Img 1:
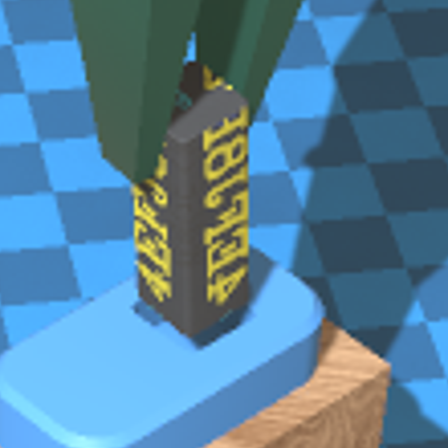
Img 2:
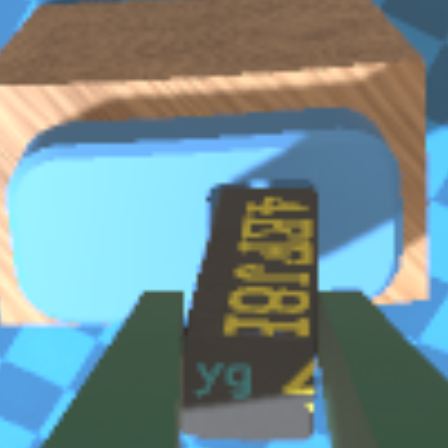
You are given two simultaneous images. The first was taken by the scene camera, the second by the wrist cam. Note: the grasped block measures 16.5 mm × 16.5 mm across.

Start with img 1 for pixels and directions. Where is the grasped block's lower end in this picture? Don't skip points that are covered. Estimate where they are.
(193, 297)
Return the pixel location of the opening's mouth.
(193, 311)
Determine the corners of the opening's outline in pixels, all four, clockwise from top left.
(127, 307), (195, 267), (259, 314), (192, 355)
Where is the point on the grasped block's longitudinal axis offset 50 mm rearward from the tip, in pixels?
(188, 101)
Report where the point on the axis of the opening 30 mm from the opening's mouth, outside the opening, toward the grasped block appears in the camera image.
(203, 189)
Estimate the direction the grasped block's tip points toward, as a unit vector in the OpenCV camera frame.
[0.05, 0.58, 0.82]
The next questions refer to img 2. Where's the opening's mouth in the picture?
(263, 229)
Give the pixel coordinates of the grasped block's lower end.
(267, 231)
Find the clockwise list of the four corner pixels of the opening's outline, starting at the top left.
(206, 184), (315, 176), (318, 272), (212, 280)
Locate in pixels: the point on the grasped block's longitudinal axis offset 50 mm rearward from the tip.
(247, 388)
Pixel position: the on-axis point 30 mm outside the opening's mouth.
(275, 310)
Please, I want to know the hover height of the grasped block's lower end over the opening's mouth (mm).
2.6 mm
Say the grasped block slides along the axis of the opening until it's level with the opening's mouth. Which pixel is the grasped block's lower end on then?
(266, 225)
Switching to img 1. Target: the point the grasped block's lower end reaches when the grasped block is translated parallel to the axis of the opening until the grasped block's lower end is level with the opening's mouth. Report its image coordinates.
(192, 307)
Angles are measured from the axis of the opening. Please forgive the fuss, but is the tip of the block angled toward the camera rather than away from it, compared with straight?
No
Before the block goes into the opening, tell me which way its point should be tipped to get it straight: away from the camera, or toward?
Toward
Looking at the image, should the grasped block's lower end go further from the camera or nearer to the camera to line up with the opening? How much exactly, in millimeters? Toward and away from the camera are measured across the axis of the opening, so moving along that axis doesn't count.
nearer, 1.0 mm
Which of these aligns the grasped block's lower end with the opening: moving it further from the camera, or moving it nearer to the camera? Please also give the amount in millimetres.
nearer, 1.0 mm
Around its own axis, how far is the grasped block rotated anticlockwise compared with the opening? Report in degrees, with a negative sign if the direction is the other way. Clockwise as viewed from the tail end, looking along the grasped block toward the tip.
-4
